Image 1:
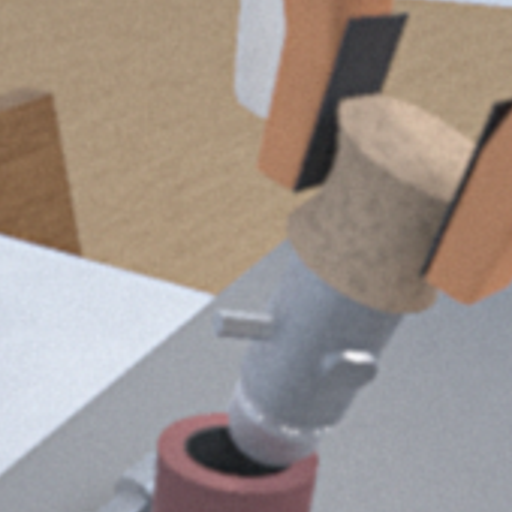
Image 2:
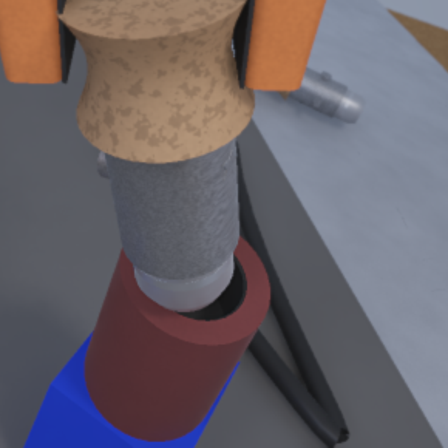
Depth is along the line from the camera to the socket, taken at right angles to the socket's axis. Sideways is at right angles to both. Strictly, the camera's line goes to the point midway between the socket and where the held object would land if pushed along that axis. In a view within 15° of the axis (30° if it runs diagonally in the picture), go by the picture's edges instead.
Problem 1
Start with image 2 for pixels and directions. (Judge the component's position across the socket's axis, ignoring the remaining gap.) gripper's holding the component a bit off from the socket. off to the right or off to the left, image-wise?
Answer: to the left
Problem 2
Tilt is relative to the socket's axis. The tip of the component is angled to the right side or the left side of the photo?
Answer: It is angled to the right side.
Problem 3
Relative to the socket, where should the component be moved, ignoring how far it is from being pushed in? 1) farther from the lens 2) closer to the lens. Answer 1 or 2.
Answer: 1
